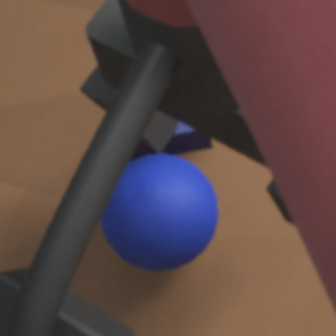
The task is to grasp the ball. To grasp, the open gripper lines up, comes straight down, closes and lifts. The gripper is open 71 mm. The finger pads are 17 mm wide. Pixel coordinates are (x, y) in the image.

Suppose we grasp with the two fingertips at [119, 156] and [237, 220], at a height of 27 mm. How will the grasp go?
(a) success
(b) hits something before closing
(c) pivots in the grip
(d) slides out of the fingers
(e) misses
a
